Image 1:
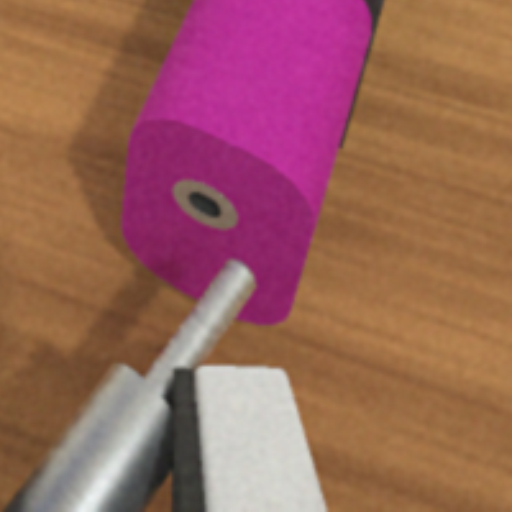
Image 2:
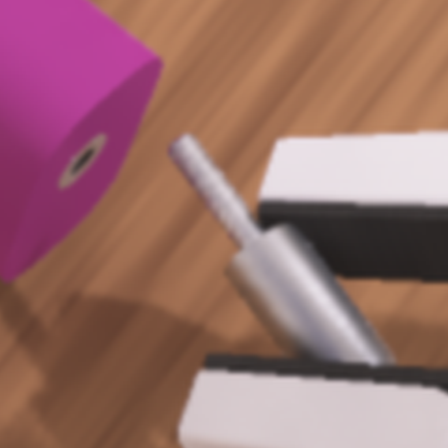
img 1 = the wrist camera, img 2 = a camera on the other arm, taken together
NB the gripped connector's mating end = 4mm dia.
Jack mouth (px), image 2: [82, 161]
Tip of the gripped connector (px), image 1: [244, 270]
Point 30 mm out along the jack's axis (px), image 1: [105, 462]
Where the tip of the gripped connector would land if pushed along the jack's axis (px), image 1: [265, 206]
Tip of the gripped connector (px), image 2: [178, 142]
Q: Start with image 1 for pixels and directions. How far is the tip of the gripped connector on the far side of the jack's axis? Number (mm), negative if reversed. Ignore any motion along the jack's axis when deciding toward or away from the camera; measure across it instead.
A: -6.5
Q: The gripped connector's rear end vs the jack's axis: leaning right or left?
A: Left
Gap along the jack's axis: 8.1 mm
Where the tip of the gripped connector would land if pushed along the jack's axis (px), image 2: [129, 103]
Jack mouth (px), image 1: [205, 204]
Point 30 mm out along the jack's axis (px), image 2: [262, 309]
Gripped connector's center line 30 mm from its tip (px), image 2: [316, 326]
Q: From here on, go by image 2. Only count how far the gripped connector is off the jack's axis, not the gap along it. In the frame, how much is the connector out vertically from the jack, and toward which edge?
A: 9.5 mm, toward the top edge
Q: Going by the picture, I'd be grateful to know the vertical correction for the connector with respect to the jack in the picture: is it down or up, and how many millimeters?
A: Down, 9.5 mm
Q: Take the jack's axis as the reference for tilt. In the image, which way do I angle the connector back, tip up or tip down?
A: Tip down
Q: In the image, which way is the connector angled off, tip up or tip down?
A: Tip up
